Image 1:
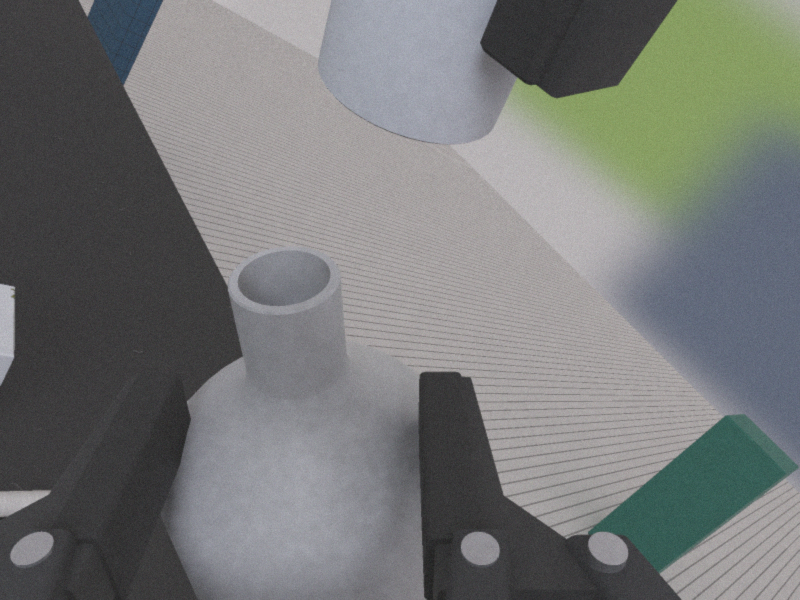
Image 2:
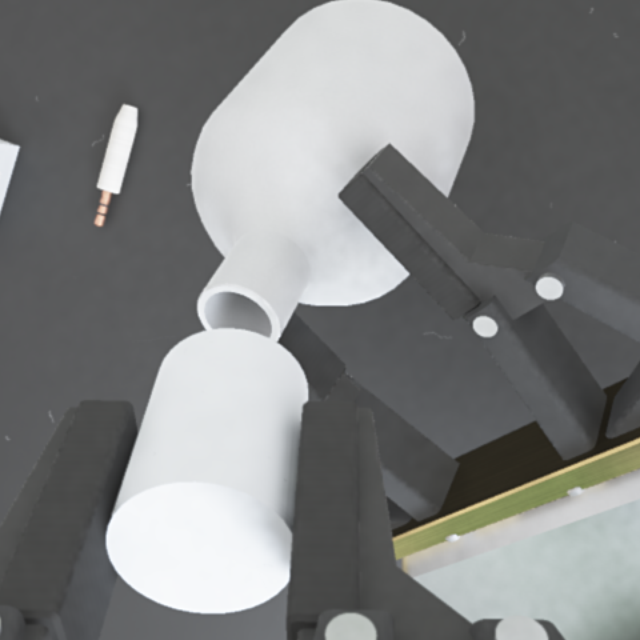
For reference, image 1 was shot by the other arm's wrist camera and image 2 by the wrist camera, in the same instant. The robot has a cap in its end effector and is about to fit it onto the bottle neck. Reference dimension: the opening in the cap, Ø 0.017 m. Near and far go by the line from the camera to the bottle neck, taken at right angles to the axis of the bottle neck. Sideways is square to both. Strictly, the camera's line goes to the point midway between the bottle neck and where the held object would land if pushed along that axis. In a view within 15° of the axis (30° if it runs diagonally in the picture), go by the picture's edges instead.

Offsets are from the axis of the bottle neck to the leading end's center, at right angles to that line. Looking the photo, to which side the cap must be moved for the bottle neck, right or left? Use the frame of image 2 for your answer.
Left

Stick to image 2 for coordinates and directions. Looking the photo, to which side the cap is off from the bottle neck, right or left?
Right

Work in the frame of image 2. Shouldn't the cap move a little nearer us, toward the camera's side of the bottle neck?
No

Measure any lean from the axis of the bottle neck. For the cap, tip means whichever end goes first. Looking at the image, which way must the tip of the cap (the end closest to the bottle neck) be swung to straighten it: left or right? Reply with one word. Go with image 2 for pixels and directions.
right

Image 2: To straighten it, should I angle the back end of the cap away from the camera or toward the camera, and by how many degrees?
Away from the camera, 15 degrees

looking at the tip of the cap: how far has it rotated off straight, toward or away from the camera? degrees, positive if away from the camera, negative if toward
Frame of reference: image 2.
+15°
